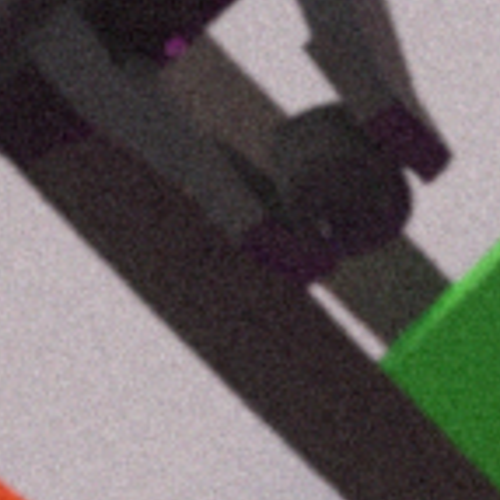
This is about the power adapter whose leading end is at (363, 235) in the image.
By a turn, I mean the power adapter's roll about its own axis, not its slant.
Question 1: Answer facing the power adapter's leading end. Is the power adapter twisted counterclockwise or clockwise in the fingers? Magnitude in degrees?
Clockwise, 18.9°
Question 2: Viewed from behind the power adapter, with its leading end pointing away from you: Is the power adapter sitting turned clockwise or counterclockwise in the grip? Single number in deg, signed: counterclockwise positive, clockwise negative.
18.9
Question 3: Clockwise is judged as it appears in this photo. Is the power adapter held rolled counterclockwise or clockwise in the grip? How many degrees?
Clockwise, 18.9°
